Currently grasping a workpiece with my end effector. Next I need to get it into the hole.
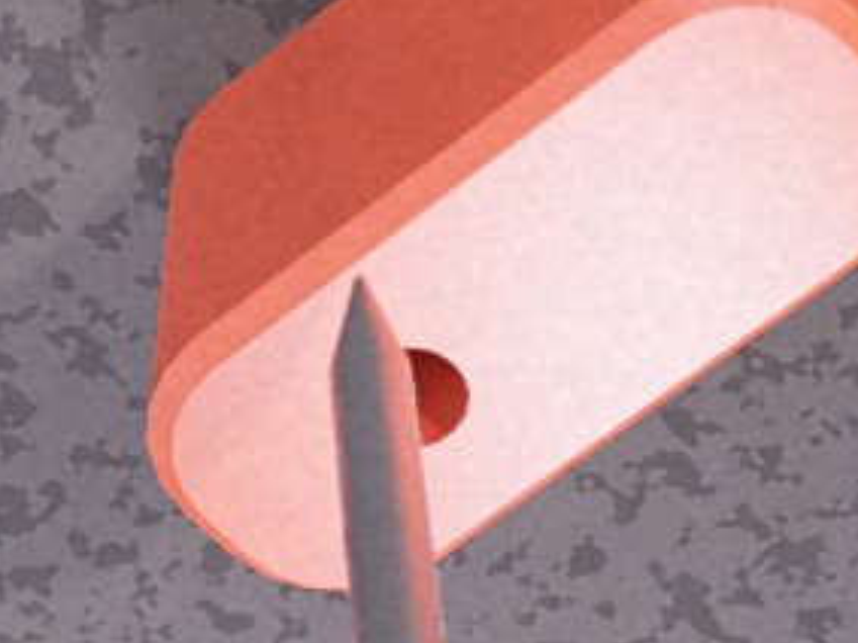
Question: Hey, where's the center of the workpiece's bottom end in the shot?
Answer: [359, 279]
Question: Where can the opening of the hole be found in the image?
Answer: [407, 399]
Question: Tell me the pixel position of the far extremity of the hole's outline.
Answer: [410, 450]
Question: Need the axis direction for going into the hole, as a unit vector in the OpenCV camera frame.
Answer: [-0.04, -0.36, 0.93]
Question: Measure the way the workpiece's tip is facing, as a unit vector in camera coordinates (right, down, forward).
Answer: [-0.10, -0.54, 0.83]
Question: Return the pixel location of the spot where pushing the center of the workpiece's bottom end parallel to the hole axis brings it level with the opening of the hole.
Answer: [358, 258]
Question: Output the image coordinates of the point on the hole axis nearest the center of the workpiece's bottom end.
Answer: [409, 421]
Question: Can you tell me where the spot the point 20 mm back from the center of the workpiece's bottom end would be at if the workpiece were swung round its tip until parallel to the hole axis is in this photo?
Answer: [367, 506]
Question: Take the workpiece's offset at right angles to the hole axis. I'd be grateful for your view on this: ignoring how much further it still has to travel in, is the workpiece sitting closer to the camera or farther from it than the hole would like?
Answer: closer
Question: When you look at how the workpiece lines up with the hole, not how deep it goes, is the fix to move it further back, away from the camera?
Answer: Yes
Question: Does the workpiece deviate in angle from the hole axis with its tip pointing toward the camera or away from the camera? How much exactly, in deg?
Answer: toward, 12 degrees
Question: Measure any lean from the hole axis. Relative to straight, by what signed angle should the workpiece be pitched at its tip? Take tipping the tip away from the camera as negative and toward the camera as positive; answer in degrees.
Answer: -12°
